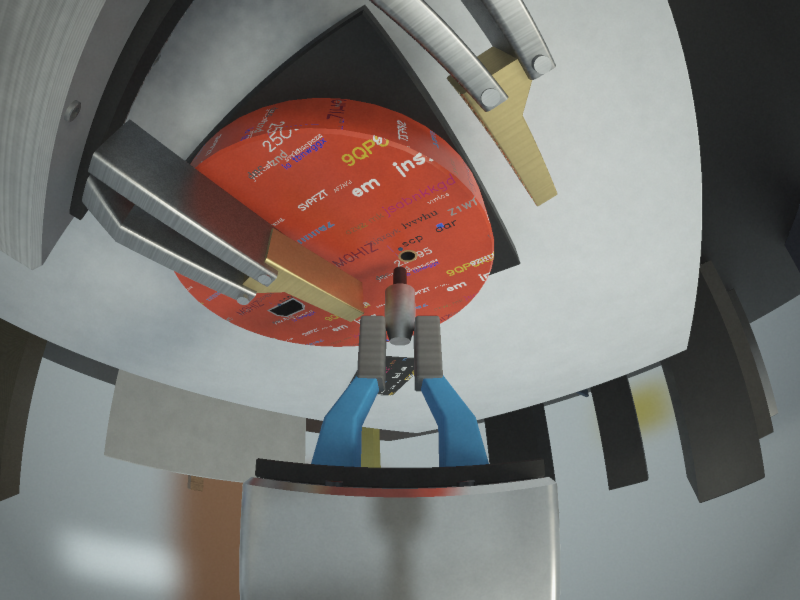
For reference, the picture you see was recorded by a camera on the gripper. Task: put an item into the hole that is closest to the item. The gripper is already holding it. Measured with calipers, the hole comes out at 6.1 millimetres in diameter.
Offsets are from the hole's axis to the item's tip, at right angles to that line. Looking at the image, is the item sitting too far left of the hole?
Yes
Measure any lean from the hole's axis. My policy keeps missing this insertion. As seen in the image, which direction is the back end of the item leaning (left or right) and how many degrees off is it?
Left, 3 degrees
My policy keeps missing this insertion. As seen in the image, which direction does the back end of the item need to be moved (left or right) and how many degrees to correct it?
Right, 3 degrees
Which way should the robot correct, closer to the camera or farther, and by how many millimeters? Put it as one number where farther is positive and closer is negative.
-2.3 mm
